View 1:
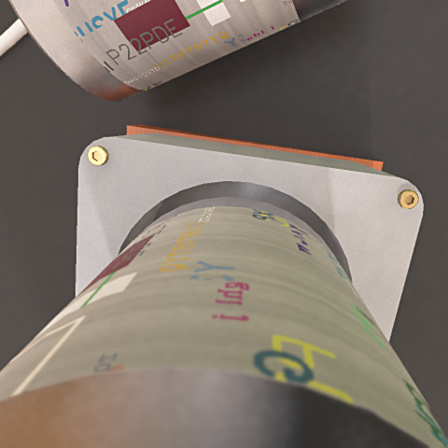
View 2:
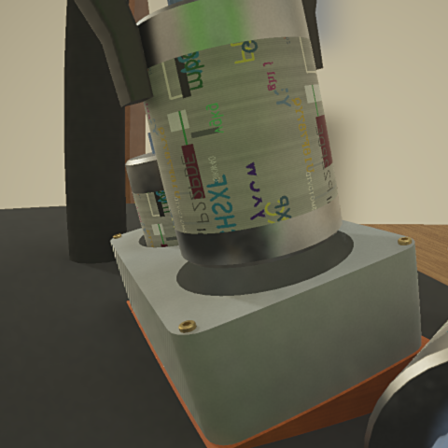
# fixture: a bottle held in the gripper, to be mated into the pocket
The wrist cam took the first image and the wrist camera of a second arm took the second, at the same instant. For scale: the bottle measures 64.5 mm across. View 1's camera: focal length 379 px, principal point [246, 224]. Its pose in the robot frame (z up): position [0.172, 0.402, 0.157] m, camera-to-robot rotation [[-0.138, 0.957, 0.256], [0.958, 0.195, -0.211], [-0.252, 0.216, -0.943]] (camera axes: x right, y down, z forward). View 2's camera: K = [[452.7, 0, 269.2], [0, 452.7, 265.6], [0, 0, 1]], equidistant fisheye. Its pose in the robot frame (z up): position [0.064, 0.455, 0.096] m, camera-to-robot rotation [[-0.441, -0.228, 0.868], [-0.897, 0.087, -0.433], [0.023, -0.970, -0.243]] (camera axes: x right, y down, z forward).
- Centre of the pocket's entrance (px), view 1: [231, 301]
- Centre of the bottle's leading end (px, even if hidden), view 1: [230, 308]
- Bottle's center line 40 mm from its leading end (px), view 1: [218, 415]
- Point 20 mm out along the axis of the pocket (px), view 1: [227, 337]
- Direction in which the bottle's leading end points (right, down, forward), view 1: [0.01, -0.26, 0.97]
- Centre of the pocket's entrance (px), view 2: [263, 255]
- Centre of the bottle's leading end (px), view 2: [262, 238]
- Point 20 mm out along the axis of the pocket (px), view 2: [253, 208]
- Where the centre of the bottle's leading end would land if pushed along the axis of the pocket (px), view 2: [265, 256]
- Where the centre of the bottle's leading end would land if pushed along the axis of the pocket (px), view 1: [231, 296]

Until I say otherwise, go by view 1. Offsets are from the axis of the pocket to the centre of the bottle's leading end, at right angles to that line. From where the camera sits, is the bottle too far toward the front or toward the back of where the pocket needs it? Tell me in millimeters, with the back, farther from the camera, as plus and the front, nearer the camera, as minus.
-2 mm

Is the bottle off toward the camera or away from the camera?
toward the camera

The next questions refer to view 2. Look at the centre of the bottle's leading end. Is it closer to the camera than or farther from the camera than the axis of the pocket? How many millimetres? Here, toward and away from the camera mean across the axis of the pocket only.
Closer, 1 mm

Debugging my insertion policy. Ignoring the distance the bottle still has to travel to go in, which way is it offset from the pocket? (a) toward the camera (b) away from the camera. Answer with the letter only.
a
